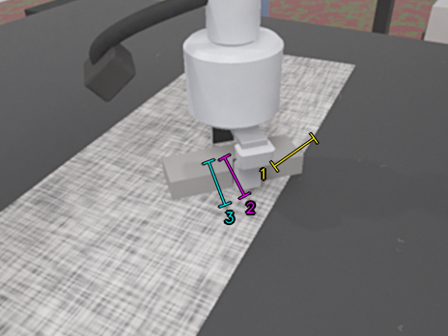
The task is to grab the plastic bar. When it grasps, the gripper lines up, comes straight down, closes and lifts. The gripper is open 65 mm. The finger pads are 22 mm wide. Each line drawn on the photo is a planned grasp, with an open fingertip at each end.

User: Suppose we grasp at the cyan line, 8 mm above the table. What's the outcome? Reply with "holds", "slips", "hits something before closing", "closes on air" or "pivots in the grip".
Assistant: hits something before closing
